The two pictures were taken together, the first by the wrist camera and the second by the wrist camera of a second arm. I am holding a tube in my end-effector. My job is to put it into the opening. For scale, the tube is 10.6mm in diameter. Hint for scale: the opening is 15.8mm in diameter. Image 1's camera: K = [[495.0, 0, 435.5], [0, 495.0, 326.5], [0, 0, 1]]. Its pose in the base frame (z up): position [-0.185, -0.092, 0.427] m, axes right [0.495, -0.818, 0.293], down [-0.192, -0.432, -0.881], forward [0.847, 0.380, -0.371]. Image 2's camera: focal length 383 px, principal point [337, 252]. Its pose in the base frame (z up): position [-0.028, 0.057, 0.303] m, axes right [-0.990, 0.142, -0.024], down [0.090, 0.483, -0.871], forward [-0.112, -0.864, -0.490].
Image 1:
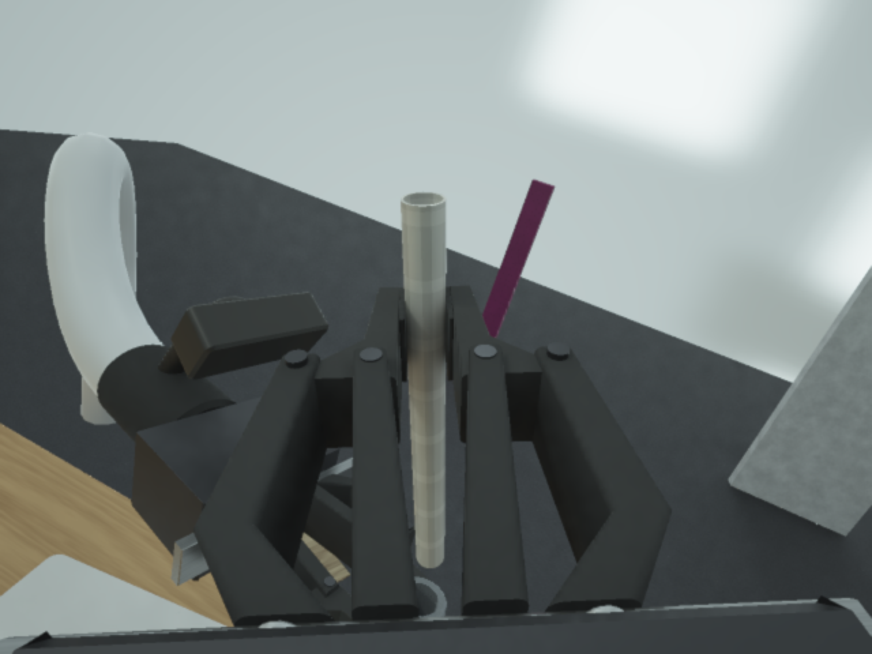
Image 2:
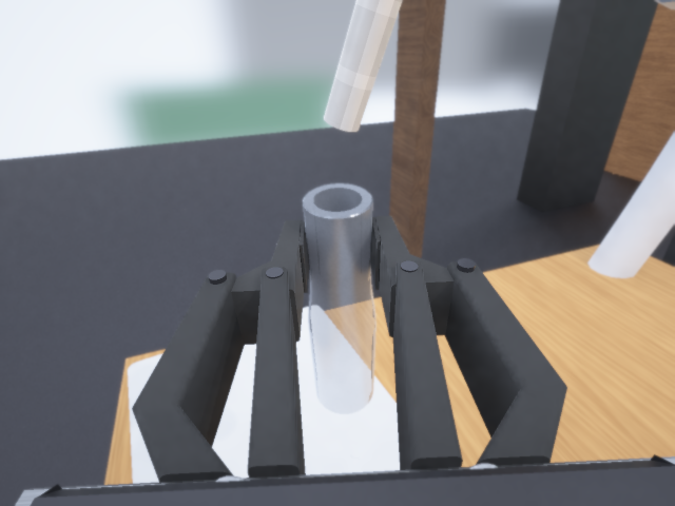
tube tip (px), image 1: [430, 555]
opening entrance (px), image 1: [418, 598]
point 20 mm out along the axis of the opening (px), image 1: [428, 558]
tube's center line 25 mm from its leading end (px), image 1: [429, 512]
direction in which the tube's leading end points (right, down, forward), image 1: [0.01, 0.85, 0.53]
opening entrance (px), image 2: [337, 199]
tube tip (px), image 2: [341, 123]
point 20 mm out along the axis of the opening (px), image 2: [335, 138]
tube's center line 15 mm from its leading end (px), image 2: [357, 69]
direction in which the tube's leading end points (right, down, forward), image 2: [-0.29, 0.77, 0.57]
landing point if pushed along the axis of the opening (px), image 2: [343, 196]
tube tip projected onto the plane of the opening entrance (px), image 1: [418, 603]
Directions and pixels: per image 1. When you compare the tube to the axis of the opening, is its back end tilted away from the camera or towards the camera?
towards
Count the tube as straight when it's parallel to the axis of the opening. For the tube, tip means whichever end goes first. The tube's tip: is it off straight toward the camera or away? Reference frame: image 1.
Away, by 17°.
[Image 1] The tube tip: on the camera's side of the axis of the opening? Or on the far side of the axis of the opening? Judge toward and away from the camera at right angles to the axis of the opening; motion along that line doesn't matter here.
camera's side
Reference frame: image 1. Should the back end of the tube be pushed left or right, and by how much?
Right, 9°
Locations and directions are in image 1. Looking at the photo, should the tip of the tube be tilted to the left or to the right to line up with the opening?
To the left.
